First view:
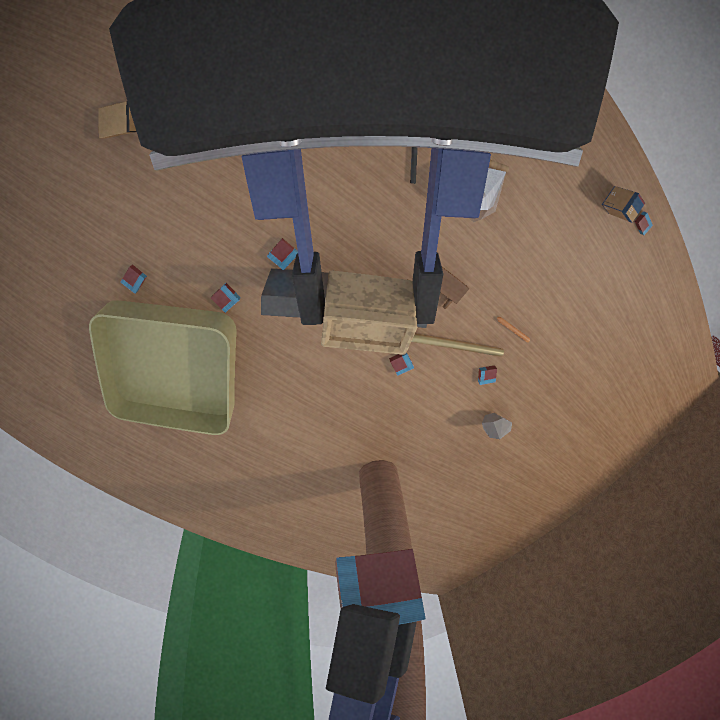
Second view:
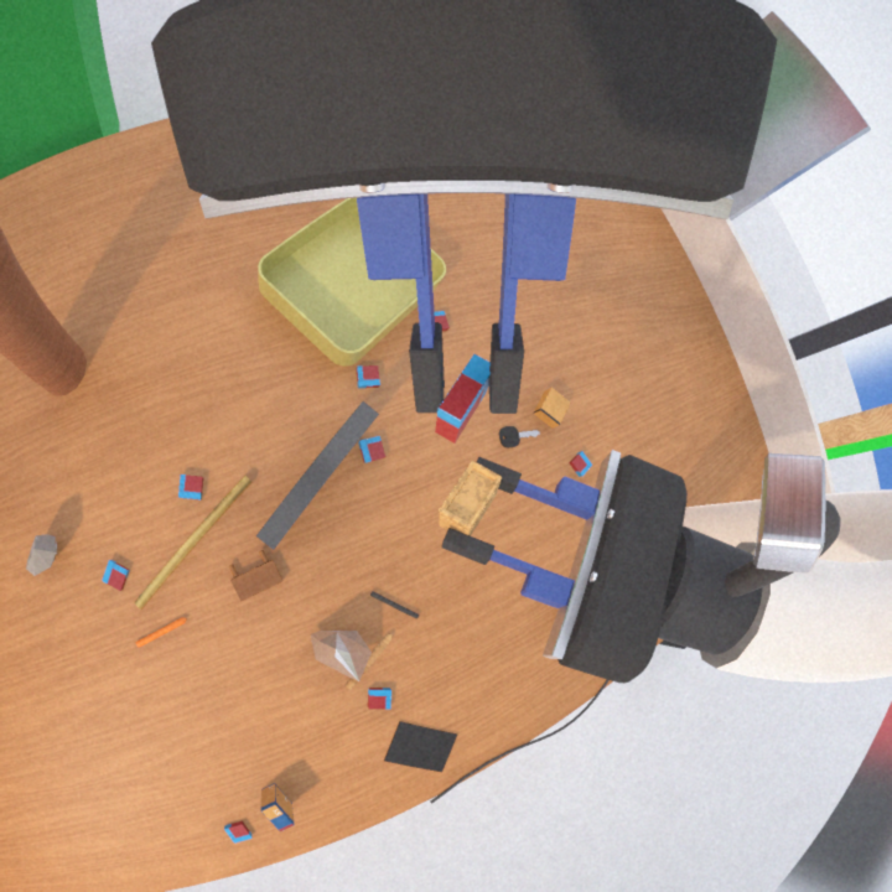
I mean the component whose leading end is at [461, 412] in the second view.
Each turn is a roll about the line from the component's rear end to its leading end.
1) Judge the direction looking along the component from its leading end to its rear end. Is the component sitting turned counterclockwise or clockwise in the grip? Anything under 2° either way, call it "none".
counterclockwise
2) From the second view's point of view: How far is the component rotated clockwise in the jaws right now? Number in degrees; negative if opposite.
29
